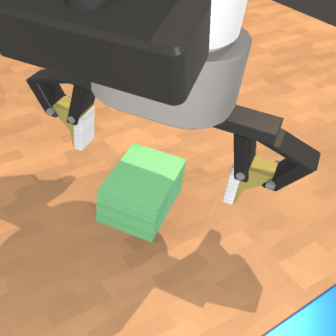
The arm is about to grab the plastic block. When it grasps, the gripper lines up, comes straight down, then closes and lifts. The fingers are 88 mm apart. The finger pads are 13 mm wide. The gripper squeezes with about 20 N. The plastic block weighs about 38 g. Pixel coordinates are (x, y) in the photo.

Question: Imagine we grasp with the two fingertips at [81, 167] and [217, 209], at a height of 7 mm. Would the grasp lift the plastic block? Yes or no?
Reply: Yes
